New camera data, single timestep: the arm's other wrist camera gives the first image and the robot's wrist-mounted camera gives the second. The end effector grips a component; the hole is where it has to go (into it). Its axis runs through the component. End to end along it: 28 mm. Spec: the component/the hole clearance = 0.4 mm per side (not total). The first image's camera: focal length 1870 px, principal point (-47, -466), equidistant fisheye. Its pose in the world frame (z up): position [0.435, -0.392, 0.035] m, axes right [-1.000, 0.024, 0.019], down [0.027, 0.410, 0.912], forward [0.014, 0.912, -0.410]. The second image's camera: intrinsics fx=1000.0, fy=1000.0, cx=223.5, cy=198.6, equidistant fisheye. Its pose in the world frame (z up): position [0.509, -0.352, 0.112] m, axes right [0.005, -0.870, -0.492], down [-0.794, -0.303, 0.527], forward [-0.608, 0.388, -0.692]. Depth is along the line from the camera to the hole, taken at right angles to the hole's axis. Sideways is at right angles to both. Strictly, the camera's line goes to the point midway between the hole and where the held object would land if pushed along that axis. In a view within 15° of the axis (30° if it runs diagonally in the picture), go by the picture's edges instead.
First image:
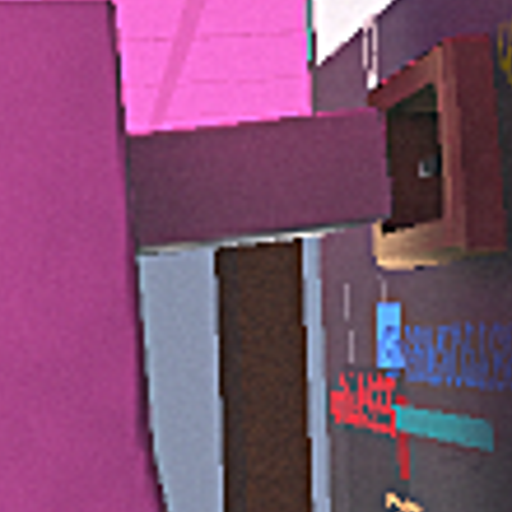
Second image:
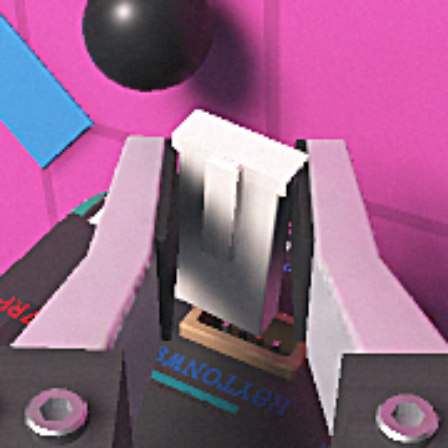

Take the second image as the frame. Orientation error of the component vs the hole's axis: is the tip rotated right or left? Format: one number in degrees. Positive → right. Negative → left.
-3.4
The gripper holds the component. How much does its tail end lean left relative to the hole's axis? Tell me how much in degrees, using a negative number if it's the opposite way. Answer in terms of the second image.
-3.4
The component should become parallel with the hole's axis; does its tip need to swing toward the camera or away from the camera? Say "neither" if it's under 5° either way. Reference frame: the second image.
Toward
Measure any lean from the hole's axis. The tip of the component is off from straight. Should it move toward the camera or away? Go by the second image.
toward
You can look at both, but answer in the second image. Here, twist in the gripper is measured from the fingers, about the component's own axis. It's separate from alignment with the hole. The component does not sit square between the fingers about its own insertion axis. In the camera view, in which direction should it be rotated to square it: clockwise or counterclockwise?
Counterclockwise
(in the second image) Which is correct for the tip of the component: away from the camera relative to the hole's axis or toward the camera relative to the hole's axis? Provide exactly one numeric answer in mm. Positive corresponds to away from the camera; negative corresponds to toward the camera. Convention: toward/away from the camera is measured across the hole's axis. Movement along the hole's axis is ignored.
2
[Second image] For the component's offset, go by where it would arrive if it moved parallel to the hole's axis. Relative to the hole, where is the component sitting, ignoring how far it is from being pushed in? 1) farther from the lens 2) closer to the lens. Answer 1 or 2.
1
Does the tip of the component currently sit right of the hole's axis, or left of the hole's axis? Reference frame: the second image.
Left
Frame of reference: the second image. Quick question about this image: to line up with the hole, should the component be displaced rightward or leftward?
It should be displaced rightward.
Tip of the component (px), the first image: (349, 174)
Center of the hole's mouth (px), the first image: (406, 163)
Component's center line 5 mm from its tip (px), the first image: (244, 187)
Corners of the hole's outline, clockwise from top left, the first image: (372, 117), (436, 79), (446, 218), (379, 235)
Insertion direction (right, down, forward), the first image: [1.00, -0.03, -0.01]
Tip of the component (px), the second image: (224, 304)
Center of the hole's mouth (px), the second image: (251, 325)
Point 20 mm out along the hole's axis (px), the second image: (255, 203)
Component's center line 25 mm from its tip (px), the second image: (238, 161)
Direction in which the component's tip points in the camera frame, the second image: [-0.06, 0.72, 0.69]
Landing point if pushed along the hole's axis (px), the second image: (224, 314)
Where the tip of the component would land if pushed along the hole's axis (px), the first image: (388, 171)
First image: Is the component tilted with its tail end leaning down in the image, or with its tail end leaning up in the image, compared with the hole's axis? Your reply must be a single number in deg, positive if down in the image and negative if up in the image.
3.5
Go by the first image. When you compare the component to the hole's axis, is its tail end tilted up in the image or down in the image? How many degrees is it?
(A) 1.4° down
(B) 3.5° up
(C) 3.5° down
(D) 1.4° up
C
